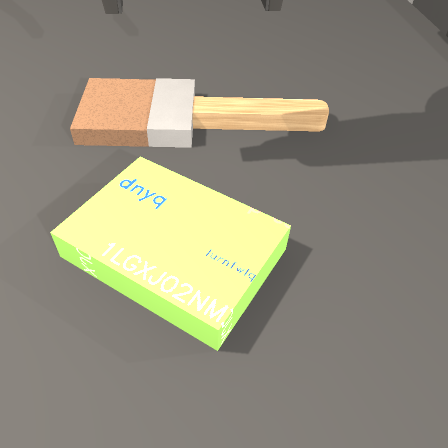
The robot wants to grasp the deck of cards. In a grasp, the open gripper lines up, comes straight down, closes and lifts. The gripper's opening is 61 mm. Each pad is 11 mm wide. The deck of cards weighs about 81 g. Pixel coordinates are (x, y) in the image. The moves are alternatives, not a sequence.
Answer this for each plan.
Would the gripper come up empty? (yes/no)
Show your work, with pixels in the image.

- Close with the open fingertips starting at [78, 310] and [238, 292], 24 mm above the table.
Way in: clear.
Between the pads: nothing. They close 6 mm short of it.
Answer: yes

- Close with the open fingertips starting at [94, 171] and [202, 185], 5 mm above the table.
Way in: clear.
The fingers overlap it by 13 mm from their tips.
They meet a corner or a slope.
That's too steep for friction to hold.
Answer: yes
